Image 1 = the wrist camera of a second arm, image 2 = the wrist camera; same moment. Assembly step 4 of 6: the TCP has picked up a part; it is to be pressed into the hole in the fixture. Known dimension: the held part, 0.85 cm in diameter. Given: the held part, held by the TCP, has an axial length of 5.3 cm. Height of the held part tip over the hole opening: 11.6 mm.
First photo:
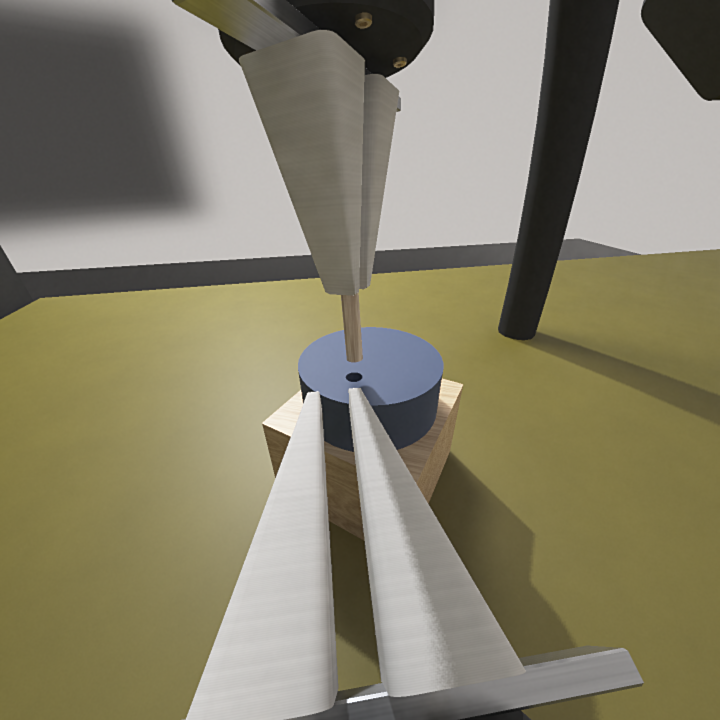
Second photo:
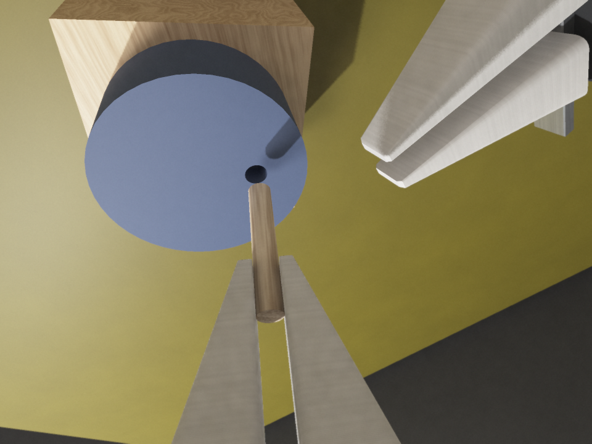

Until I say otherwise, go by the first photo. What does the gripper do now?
Swing the part's tail end 3 degrees right and 7 degrees towards the camera, pivoting on its tip. Shift the part 0.6 mm left. Then push it straight in.
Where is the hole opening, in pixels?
[354, 377]
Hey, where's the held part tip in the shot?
[354, 358]
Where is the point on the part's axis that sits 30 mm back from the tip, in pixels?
[350, 302]
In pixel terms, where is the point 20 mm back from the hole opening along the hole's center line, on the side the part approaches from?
[353, 344]
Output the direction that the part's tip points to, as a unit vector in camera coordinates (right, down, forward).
[0.06, 0.90, 0.43]
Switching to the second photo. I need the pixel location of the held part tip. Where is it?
[259, 191]
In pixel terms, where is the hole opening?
[256, 174]
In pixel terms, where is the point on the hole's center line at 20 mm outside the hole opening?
[263, 206]
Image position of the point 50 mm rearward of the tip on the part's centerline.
[269, 308]
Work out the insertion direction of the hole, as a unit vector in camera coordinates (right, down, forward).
[-0.21, -0.68, 0.70]
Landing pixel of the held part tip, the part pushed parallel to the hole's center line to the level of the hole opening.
[255, 173]
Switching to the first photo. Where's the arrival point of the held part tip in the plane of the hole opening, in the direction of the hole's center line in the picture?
[355, 377]
